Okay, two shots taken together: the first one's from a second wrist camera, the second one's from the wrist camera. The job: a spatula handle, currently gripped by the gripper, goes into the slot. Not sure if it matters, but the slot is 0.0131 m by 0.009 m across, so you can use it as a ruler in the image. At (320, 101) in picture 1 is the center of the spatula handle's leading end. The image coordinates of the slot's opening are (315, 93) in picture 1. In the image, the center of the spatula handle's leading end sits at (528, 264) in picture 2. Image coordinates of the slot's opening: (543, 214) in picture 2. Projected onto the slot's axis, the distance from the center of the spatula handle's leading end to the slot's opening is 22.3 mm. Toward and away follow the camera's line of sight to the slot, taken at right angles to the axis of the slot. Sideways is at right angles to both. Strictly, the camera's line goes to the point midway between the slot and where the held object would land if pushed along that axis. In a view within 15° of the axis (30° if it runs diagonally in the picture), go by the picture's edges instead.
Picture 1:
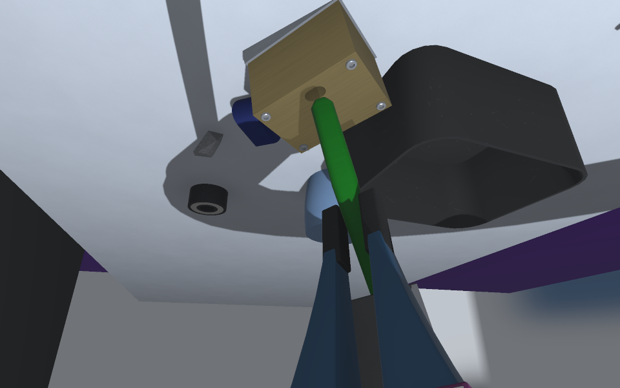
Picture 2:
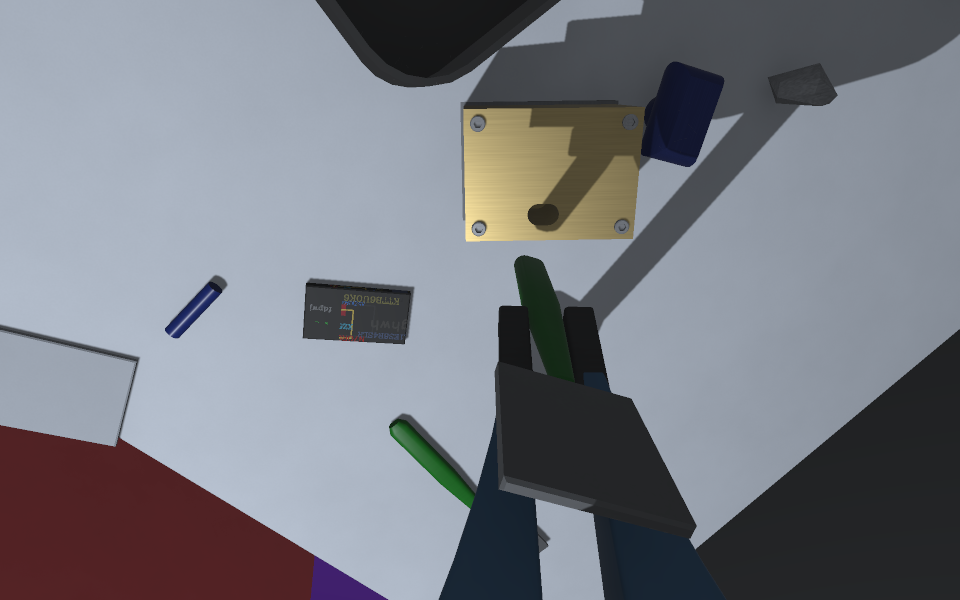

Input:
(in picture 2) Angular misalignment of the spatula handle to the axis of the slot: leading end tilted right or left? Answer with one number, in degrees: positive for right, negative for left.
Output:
+1
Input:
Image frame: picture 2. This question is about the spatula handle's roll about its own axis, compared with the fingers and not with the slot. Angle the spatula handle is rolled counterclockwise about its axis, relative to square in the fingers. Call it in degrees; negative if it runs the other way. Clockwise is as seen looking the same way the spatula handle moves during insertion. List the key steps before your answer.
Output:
Across its leading end, its midline runs from (519, 261) to (537, 266)
Square in the fingers, that would run from (519, 263) to (537, 264)
So it's rolled about 16° clockwise
So: -16
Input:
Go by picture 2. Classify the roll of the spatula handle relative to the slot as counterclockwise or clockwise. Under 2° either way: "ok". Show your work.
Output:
Across its leading end, its midline runs from (519, 261) to (537, 266)
Matched to the slot, that would run from (519, 264) to (537, 263)
So it's rolled about 17° clockwise
So: clockwise
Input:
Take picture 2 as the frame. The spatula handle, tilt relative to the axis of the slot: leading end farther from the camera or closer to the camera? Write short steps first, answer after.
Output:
If it were straight, the spatula handle would be seen about 18° from end-on
It's seen about 15° from end-on
Its tail end leans 18 - 15 = 3° closer to the camera, so its leading end points farther from the camera
So: farther
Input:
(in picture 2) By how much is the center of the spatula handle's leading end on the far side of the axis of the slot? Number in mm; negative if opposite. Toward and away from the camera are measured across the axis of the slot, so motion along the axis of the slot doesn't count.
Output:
+9.4
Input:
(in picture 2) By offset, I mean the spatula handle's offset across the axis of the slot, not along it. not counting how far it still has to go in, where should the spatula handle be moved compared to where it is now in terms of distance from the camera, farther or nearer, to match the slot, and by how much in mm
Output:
nearer, 9.4 mm
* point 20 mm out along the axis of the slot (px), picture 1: (321, 119)
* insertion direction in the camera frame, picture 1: [-0.15, -0.85, 0.50]
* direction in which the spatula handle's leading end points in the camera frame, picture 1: [-0.20, -0.85, 0.48]
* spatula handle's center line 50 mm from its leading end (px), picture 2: (540, 306)
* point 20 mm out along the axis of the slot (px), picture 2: (550, 225)
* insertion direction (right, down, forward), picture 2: [-0.02, -0.36, 0.93]
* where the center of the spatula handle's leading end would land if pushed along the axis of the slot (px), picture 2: (523, 248)
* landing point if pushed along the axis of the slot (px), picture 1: (313, 71)
